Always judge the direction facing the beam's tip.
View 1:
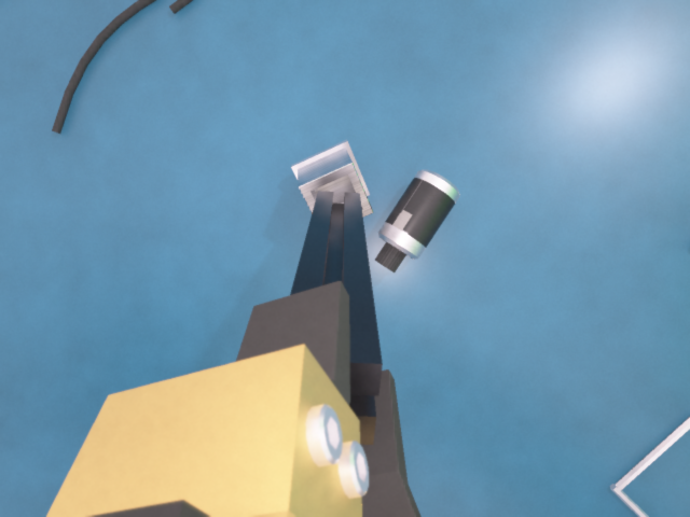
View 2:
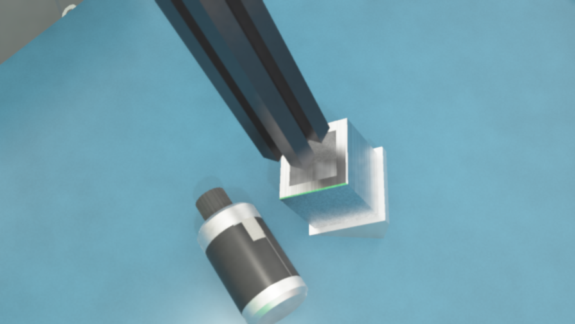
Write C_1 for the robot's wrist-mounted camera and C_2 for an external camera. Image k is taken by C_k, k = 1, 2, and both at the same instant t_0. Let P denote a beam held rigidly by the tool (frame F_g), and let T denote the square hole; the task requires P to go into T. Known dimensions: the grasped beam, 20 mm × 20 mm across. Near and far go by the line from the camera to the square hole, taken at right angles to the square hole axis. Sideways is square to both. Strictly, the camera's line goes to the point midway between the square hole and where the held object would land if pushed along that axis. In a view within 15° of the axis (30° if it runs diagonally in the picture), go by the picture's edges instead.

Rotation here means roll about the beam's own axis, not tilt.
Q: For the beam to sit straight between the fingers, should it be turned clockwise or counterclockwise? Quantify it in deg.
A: 26 degrees clockwise
